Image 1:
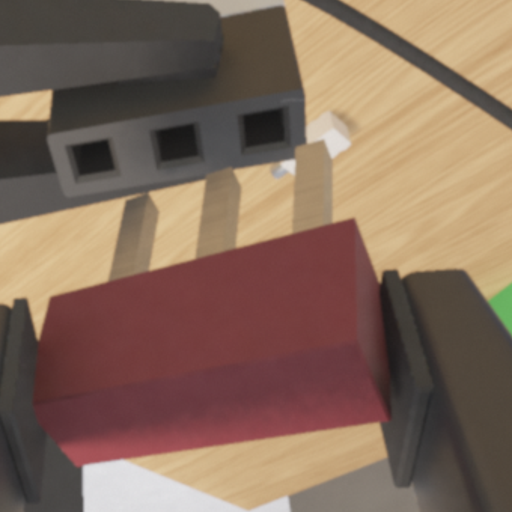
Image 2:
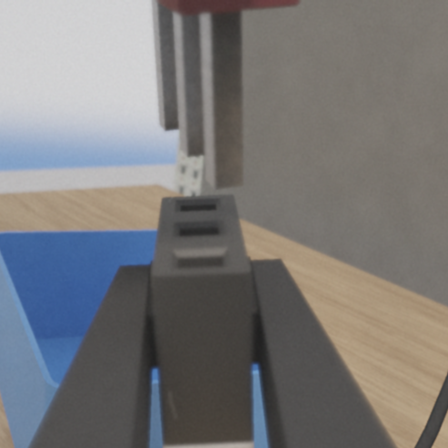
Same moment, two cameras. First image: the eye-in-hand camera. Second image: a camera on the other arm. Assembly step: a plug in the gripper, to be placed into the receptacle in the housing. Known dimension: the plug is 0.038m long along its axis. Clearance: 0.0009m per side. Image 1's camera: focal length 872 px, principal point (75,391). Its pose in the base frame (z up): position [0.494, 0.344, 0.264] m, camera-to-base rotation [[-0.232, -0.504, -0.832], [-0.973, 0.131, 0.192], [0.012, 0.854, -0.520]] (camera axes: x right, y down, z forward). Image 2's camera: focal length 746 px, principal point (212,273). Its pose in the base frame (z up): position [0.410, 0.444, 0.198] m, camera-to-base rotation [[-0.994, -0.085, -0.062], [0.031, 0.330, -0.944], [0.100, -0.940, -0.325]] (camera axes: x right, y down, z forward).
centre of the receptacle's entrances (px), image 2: (199,228)
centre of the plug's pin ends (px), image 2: (196,151)

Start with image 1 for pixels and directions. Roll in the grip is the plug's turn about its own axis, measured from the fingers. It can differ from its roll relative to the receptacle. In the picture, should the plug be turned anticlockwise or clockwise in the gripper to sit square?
clockwise
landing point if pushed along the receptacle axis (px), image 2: (199,216)
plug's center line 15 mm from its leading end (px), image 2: (191,38)

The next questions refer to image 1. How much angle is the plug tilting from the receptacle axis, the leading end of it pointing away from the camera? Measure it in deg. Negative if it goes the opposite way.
-1

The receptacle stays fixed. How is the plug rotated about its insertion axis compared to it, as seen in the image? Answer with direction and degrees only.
counterclockwise 16 degrees

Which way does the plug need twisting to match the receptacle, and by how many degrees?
Clockwise, 16°

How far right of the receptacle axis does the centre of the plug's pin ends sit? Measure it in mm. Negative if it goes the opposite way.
5.8
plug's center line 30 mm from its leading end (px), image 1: (203,355)
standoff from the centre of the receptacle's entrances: 9.1 mm
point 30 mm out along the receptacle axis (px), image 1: (186,299)
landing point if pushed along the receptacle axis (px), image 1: (219,139)

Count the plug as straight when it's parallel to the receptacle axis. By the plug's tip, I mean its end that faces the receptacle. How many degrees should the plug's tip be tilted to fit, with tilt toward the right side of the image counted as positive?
-8°

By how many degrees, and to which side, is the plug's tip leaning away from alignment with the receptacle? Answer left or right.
8 degrees, right
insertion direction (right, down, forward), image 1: [0.04, -0.78, 0.62]
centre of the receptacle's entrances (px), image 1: (177,146)
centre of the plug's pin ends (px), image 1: (224,181)

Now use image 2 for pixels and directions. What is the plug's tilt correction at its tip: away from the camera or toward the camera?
The tip needs 8° toward the camera.
